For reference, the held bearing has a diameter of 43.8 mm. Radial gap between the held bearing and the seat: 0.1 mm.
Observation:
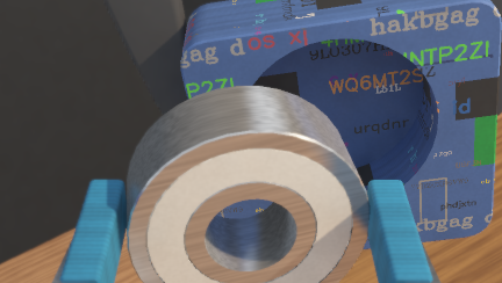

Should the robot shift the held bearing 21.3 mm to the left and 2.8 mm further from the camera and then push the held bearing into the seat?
No. That move goes the wrong way. Tilt the held bearing's rear end 8° to the left, pivoting on its leading end. Move the held bearing 21.3 mm to the right and 2.8 mm further from the camera. Then guide it straight in.
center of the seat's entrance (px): [337, 131]
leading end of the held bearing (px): [239, 185]
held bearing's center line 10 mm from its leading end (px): [246, 216]
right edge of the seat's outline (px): [438, 121]
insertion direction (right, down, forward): [0.00, -0.57, 0.82]
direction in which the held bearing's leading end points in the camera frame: [-0.14, -0.57, 0.81]
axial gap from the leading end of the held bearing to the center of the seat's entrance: 21.1 mm
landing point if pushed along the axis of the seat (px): [240, 130]
